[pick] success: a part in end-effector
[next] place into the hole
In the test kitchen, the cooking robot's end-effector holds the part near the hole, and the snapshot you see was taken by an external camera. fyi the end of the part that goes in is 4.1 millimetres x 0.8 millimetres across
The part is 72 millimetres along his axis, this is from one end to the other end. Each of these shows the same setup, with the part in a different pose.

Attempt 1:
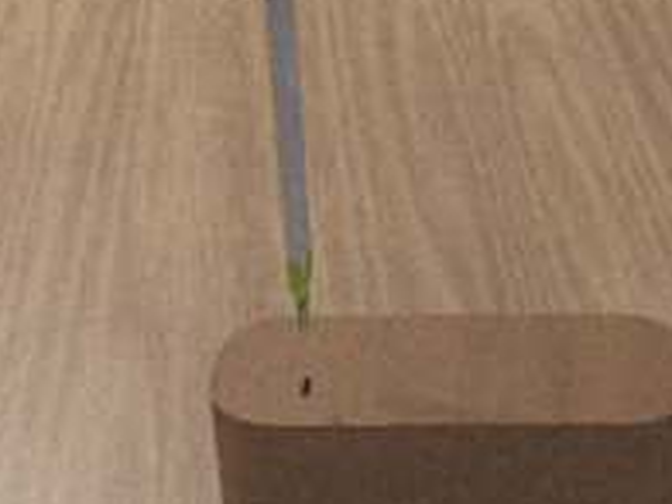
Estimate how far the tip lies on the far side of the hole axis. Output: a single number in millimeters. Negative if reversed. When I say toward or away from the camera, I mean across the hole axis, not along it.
1.1
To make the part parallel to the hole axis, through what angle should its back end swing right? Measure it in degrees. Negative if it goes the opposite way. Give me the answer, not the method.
0

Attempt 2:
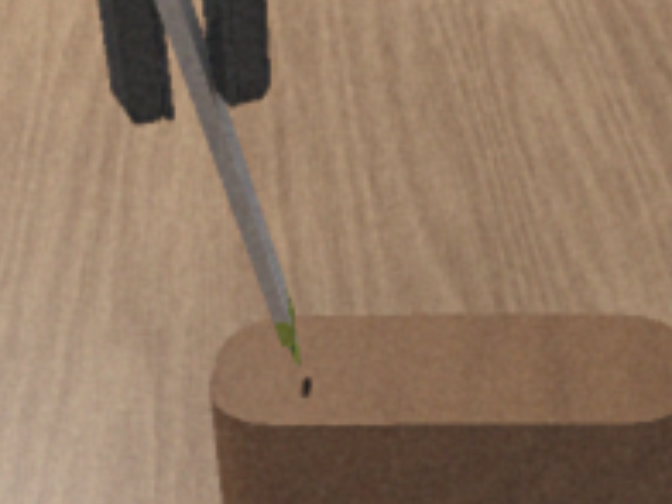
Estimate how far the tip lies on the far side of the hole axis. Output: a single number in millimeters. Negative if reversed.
-5.4
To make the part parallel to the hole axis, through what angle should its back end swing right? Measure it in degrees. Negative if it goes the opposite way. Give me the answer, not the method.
8

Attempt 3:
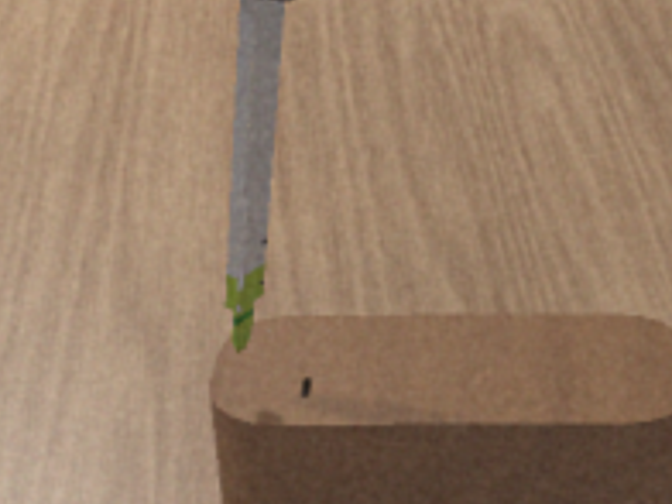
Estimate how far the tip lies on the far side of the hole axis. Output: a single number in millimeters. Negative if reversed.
1.9
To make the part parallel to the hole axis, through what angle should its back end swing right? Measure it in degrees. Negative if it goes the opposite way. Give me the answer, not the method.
-7
